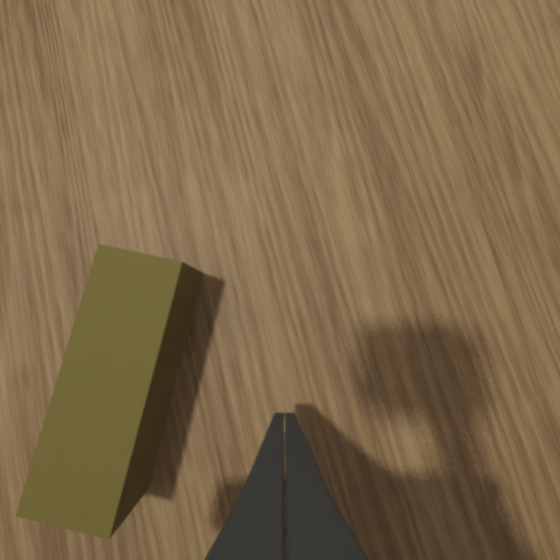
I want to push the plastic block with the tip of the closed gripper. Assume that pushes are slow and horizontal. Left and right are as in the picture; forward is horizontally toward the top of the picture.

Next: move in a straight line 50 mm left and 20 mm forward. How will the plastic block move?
It slides, and turns counterclockwise by about 15° (seen from above).

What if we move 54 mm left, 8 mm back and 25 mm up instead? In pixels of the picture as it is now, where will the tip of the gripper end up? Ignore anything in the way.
[33, 498]

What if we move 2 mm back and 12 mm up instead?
[284, 440]
